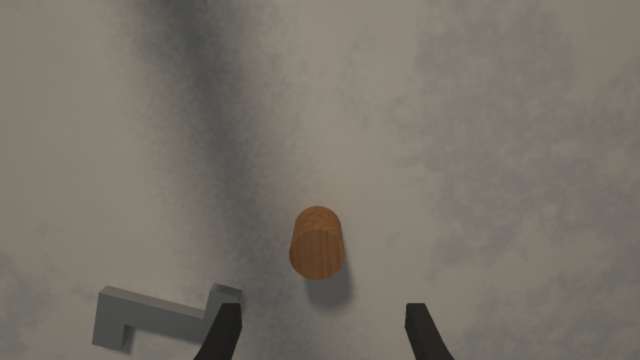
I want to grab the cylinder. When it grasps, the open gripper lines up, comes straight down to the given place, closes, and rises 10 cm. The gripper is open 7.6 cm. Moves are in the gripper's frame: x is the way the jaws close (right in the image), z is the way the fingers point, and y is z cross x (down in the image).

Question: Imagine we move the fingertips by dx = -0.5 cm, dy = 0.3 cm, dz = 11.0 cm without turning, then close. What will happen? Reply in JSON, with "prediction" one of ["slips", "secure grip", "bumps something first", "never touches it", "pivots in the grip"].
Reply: {"prediction": "secure grip"}

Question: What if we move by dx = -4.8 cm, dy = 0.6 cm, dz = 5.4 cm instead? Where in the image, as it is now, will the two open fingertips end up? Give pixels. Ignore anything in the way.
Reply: [186, 266] and [306, 266]

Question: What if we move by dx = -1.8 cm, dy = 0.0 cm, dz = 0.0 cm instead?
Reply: [202, 315] and [365, 315]

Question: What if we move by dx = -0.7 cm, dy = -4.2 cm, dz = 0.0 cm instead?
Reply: [219, 232] and [395, 232]

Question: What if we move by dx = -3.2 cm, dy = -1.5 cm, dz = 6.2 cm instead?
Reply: [213, 231] and [332, 230]

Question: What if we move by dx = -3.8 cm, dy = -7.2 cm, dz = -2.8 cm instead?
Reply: [91, 182] and [323, 181]

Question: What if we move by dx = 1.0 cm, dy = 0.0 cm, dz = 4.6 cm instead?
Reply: [276, 264] and [403, 264]

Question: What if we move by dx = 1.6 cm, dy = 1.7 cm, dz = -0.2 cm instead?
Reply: [276, 349] and [437, 349]

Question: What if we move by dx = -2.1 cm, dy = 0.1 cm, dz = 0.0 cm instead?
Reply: [196, 317] and [359, 316]
